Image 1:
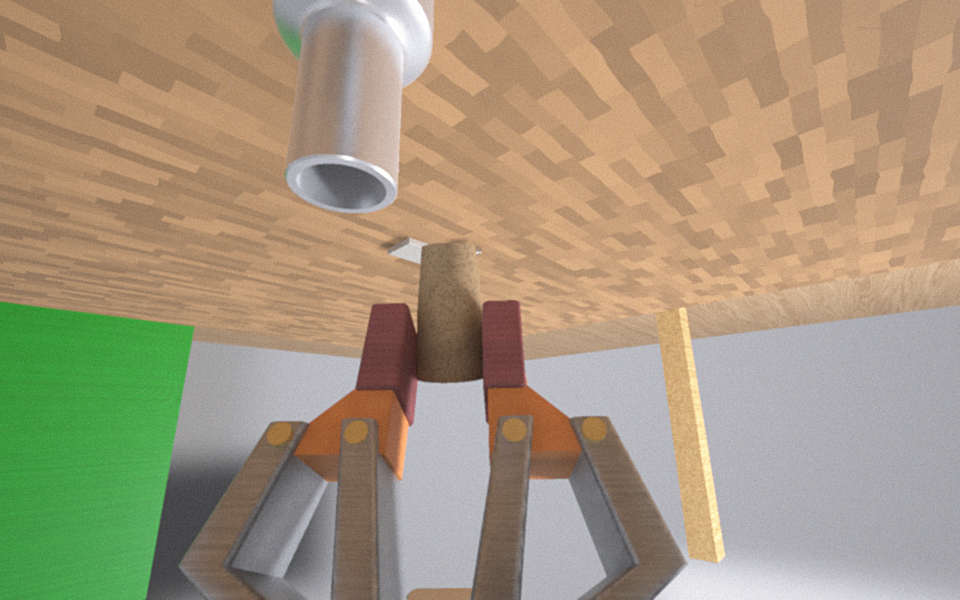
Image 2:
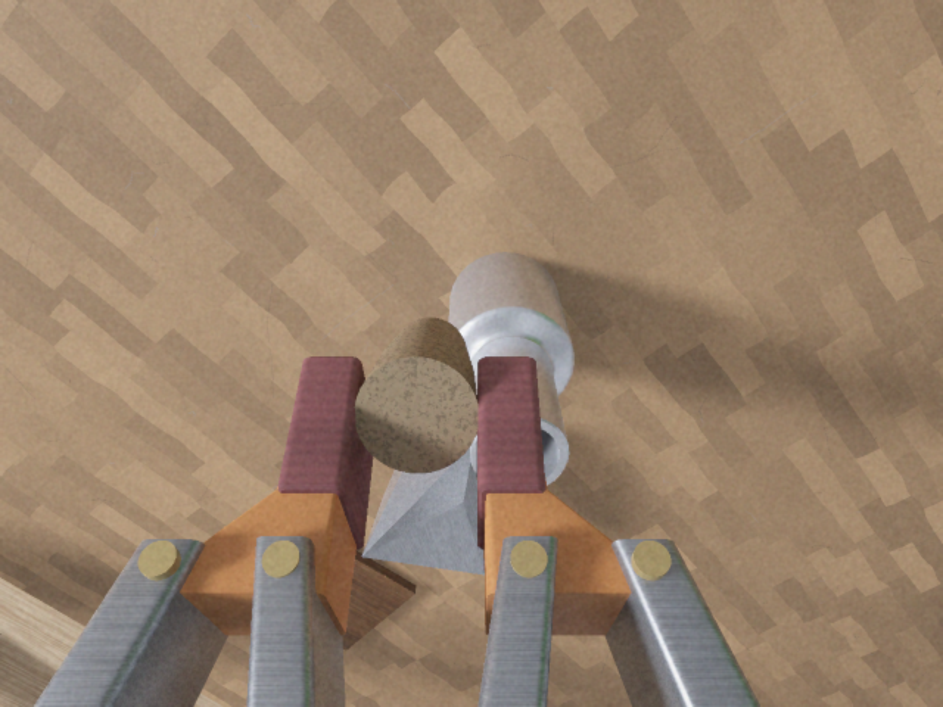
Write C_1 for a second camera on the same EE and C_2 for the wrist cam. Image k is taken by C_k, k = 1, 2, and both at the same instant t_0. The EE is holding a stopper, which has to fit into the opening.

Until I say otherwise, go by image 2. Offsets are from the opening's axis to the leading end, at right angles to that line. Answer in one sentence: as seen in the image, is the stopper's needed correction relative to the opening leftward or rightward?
Its needed correction is rightward.
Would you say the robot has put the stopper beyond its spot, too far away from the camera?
No
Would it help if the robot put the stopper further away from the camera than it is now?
Yes
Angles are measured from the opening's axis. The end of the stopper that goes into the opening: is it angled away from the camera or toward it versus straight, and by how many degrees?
Away from the camera, 14°
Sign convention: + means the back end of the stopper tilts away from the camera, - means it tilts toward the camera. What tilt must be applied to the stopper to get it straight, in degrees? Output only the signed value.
+14
